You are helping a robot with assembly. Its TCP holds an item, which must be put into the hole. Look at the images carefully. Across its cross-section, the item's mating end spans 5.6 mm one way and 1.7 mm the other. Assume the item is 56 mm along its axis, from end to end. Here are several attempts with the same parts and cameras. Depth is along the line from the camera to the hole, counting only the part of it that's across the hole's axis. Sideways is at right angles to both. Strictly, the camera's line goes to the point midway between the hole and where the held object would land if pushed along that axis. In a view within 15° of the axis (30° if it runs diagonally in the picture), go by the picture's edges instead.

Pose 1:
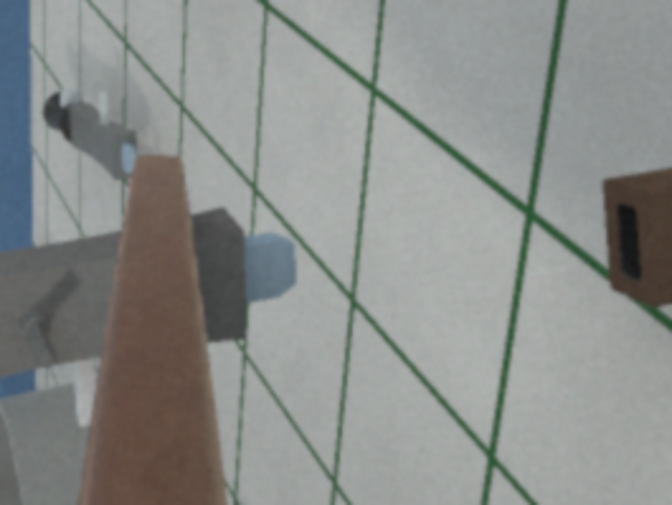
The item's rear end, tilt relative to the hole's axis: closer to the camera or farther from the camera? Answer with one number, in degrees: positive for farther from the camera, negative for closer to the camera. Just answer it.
0
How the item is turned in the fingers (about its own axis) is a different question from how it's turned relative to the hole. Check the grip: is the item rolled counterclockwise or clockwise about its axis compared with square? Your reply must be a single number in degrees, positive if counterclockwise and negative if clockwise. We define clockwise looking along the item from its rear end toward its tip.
0
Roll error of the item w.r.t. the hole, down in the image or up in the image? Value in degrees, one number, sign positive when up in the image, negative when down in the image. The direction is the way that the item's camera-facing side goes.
-11
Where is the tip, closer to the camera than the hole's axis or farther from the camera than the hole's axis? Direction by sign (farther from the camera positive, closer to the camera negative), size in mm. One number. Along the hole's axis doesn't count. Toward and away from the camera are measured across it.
10.1
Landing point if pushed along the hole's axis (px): (556, 215)

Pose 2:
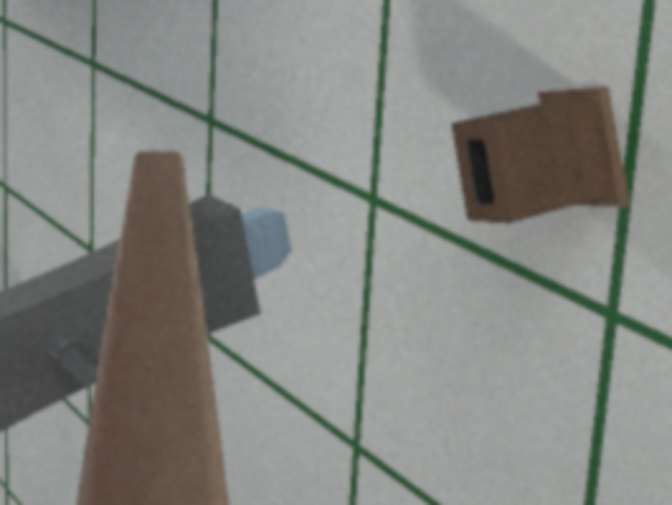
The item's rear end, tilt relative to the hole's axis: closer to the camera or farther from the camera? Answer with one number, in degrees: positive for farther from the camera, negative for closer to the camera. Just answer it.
4
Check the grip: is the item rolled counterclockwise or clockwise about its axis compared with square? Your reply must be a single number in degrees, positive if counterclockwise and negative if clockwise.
5
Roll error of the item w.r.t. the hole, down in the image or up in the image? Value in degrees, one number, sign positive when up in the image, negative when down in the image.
-13
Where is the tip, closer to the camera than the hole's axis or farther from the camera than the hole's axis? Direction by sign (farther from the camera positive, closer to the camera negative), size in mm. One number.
1.7
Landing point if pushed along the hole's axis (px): (471, 182)

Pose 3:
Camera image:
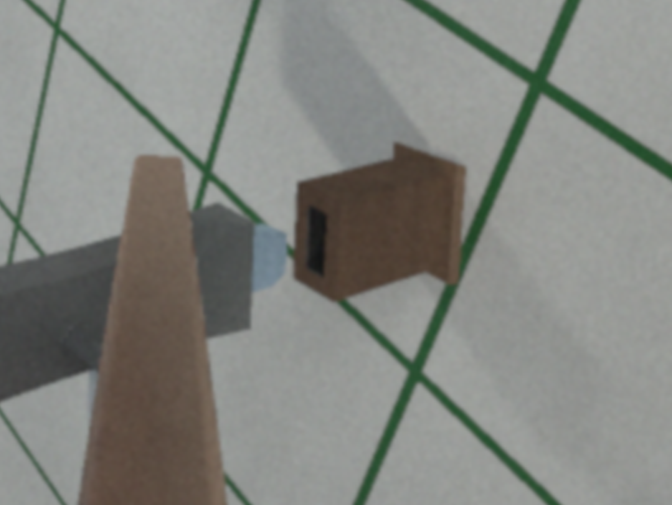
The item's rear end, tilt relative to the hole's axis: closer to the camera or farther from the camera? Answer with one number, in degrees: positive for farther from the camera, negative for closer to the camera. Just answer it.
0
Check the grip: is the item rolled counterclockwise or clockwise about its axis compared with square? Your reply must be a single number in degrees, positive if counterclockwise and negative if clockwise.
0
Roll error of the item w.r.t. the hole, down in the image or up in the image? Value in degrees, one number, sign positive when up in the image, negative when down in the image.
0
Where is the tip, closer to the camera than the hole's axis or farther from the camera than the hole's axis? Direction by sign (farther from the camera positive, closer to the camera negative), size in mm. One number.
0.0
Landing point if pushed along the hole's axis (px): (316, 241)

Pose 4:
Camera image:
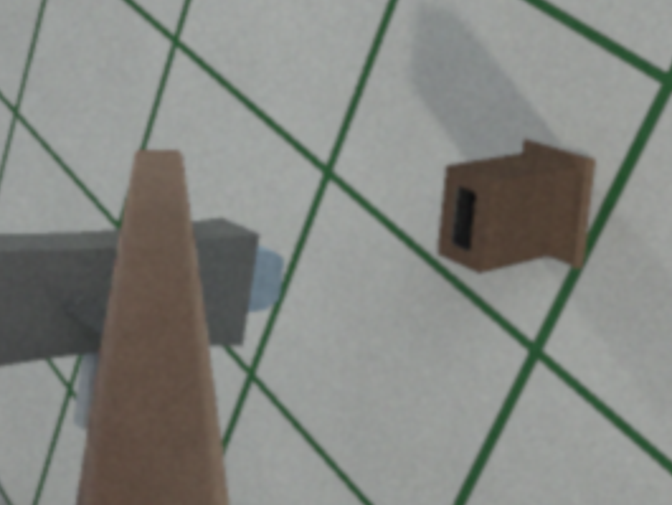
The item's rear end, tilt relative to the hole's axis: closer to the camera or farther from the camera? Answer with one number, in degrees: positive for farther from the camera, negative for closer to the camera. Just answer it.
-5
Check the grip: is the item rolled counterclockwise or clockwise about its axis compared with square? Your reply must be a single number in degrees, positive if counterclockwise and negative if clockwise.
4
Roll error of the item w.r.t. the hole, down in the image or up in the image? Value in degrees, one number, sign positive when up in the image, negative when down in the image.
2
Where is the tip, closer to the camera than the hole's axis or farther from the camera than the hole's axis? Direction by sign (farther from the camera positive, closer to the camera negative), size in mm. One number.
0.9
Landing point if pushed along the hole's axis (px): (462, 236)

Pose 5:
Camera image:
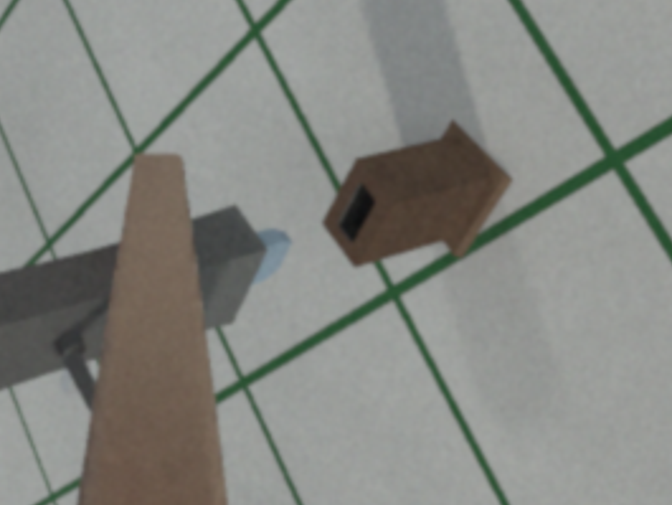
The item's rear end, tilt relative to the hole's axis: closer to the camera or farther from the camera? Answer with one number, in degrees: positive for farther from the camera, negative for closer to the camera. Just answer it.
0
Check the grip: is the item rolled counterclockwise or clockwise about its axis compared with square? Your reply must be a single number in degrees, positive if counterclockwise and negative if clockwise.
-27
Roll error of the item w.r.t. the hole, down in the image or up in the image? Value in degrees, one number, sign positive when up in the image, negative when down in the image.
1
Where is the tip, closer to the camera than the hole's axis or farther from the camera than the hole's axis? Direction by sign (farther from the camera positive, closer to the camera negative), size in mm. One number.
-3.1
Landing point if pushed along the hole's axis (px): (380, 223)

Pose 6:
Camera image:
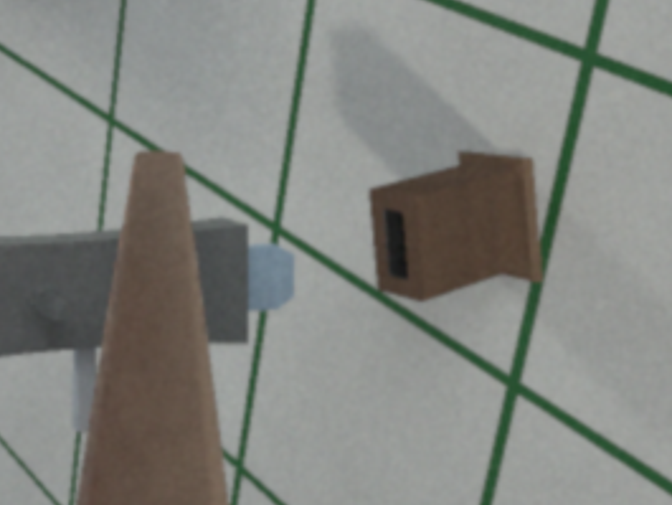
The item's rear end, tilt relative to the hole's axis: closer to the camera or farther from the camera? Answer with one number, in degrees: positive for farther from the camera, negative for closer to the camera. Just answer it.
8
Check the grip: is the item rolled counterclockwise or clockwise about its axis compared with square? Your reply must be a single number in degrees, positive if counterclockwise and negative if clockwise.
15
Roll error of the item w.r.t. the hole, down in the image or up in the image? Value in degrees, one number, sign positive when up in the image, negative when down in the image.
3
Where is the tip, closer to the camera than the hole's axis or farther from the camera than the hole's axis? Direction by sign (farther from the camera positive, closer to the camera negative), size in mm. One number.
1.2
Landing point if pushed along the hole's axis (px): (387, 245)

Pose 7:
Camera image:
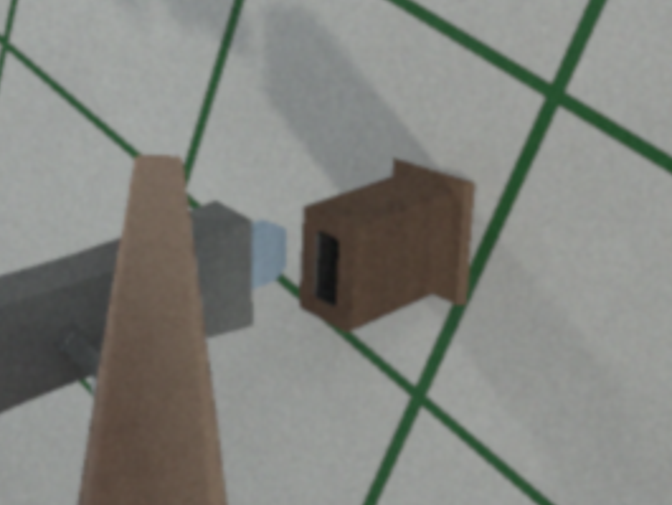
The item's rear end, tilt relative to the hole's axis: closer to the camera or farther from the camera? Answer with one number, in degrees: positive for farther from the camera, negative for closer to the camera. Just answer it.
7
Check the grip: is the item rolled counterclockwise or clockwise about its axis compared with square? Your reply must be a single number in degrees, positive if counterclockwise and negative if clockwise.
0
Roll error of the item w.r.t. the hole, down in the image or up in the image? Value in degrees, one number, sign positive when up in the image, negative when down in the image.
0
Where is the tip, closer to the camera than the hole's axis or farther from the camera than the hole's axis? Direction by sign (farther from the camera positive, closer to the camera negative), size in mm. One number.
4.1
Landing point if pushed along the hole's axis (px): (284, 244)

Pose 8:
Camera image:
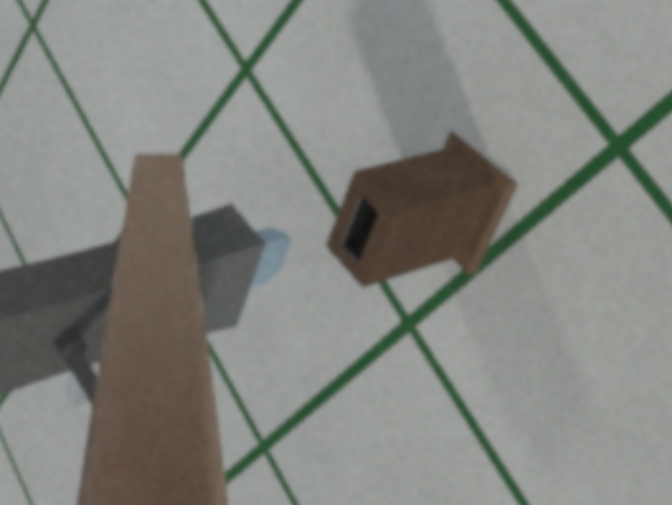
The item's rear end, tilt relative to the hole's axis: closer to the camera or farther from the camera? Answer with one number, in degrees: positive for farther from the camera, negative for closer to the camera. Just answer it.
0
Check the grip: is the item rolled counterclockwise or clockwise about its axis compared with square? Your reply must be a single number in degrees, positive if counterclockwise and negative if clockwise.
-21
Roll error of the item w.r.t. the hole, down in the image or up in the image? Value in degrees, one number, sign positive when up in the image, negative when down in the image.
0
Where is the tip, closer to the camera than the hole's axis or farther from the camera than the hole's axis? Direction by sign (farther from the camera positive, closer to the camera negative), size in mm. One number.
-0.1
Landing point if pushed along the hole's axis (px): (360, 229)
